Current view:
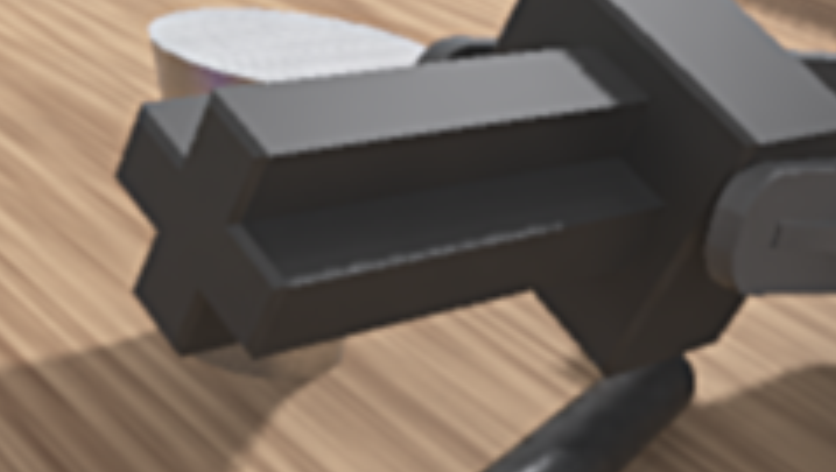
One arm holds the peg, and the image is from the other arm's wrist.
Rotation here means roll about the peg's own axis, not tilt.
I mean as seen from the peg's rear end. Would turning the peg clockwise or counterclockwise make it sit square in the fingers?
clockwise
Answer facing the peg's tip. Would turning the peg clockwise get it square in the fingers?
no
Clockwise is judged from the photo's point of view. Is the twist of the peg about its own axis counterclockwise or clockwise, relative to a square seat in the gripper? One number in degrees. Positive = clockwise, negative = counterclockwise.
21
